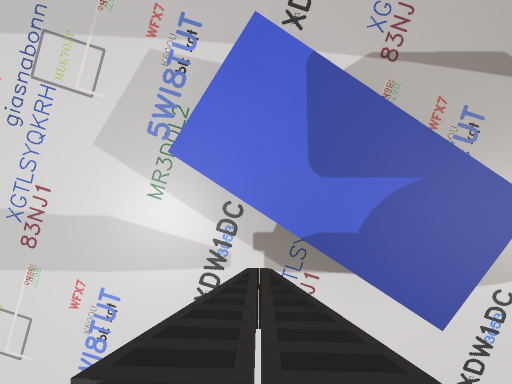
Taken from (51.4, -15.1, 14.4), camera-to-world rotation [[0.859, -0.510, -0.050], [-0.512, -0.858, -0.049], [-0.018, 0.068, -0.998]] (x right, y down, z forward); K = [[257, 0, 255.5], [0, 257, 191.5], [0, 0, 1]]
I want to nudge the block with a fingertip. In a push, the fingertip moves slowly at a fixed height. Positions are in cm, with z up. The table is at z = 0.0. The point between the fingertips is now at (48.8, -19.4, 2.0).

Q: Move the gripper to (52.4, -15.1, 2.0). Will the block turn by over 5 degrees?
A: Yes

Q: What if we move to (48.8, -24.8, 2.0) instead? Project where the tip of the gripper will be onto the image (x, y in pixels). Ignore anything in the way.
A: (314, 368)

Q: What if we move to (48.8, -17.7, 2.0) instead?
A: (241, 248)
